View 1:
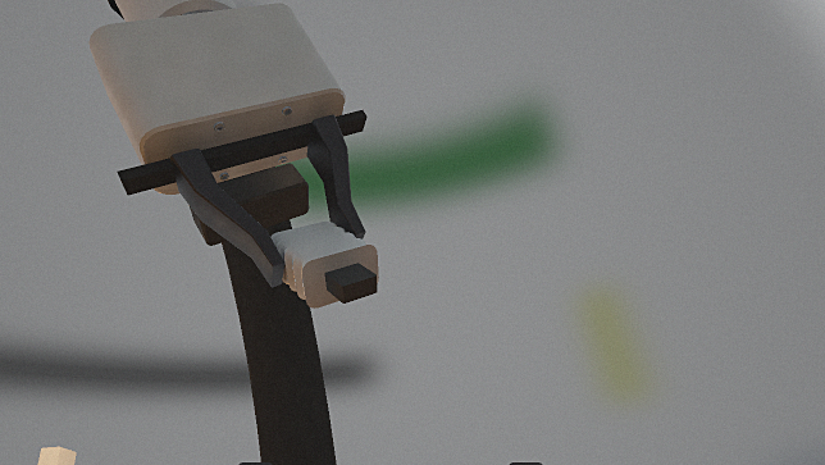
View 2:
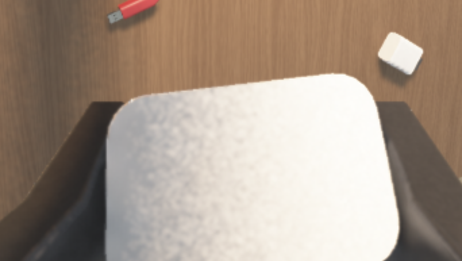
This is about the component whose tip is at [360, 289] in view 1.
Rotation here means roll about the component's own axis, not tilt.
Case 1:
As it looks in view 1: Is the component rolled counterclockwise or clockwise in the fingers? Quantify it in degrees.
6° clockwise
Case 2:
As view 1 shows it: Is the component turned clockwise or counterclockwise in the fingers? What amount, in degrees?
6° clockwise
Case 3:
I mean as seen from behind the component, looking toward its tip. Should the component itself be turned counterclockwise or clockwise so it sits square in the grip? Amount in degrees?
6° clockwise
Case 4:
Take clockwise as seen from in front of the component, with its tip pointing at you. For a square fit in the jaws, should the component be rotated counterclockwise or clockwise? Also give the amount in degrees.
6° counterclockwise
